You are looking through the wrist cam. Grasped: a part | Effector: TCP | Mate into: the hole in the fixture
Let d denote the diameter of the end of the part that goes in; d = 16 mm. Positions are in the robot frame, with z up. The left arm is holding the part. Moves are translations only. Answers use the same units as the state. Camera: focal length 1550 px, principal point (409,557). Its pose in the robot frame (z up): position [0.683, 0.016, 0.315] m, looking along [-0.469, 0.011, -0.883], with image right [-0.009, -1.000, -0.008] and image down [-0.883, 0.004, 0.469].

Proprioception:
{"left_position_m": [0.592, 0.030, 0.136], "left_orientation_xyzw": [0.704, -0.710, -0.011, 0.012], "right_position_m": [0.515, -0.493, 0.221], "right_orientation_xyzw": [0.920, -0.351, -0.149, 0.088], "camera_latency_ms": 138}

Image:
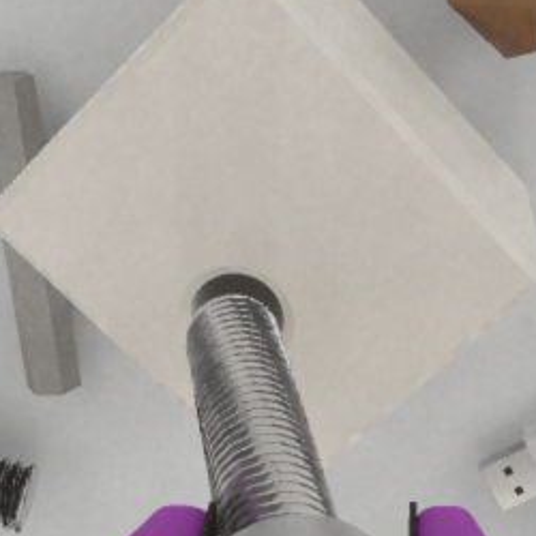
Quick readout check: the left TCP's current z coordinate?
0.136
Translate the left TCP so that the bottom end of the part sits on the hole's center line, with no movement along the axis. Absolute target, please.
[0.591, 0.031, 0.136]
